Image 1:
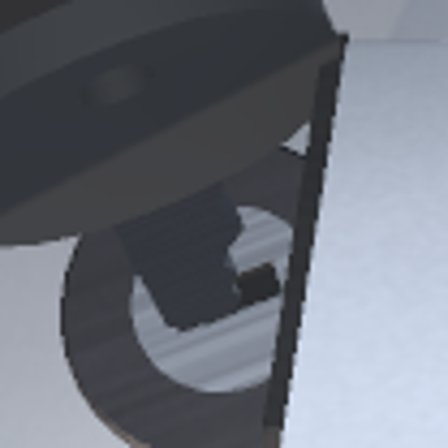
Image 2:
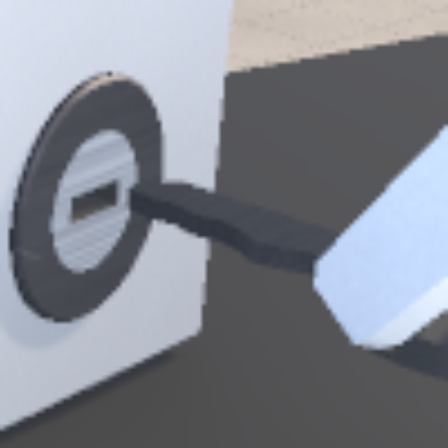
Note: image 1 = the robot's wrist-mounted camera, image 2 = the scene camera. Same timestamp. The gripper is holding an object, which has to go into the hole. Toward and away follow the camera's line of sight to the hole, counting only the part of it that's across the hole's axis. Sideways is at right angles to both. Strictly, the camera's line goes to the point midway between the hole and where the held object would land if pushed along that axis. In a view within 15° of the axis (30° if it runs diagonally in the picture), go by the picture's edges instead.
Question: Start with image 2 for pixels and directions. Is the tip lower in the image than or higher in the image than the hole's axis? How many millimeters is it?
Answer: 1.6 mm higher

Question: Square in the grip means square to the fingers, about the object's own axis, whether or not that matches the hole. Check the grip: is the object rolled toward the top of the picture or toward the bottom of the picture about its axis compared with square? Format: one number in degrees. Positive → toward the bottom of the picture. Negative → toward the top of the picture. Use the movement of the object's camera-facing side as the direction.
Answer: 24

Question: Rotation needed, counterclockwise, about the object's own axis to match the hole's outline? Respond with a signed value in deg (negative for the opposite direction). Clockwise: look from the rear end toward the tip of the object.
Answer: -3

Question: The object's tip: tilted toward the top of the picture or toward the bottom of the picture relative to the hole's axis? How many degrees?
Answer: 1° up

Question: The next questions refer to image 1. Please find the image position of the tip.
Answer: (218, 305)

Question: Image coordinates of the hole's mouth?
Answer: (226, 296)

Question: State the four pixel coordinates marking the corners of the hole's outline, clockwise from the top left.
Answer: (168, 300), (272, 260), (283, 293), (179, 334)

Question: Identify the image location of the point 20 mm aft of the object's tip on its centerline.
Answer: (175, 211)

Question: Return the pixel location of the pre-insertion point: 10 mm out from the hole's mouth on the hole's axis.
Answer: (208, 257)

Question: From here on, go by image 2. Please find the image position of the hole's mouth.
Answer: (94, 201)

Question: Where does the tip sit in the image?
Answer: (134, 194)

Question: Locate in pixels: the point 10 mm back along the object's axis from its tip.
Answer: (225, 225)

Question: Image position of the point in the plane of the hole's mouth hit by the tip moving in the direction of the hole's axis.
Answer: (99, 184)

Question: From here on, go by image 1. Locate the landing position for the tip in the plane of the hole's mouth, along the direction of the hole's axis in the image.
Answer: (225, 320)

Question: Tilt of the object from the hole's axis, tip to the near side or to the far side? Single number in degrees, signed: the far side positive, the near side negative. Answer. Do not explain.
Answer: -1

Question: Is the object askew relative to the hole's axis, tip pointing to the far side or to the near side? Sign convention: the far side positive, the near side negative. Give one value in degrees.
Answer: -1
